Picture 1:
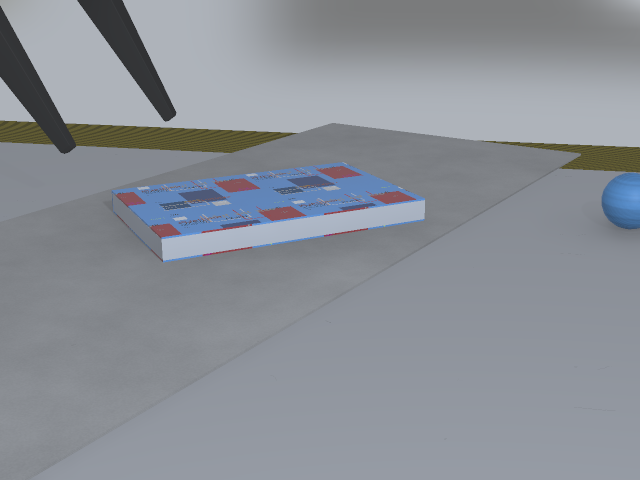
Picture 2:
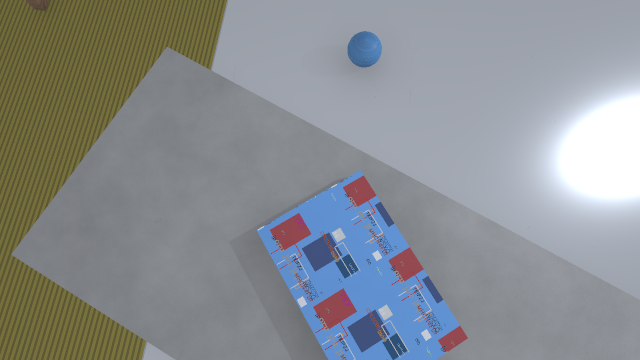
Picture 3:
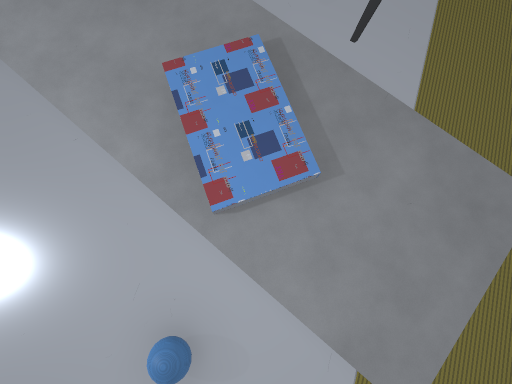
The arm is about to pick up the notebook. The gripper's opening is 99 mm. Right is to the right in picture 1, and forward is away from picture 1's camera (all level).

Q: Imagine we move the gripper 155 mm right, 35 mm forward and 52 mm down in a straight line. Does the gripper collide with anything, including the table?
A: Yes
